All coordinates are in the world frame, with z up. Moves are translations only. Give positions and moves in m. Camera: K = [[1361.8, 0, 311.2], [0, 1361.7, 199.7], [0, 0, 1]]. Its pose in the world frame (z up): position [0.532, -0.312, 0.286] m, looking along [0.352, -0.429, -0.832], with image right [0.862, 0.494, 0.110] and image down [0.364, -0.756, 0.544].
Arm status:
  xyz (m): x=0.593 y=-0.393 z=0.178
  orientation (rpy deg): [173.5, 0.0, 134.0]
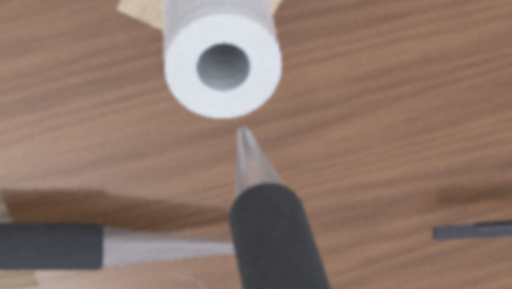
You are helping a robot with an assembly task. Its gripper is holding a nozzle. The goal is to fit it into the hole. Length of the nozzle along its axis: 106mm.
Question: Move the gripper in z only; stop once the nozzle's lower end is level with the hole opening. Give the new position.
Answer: x=0.593 y=-0.393 z=0.157
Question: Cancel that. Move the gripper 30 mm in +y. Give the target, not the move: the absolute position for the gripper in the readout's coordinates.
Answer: x=0.593 y=-0.363 z=0.178
